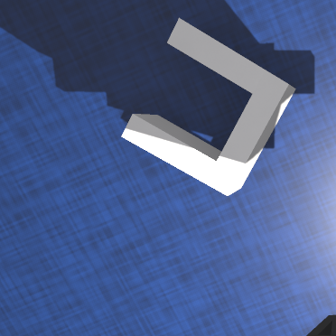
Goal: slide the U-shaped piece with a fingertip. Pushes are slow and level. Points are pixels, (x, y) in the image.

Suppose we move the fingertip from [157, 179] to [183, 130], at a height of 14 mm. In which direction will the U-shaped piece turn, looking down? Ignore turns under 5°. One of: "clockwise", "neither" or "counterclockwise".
clockwise
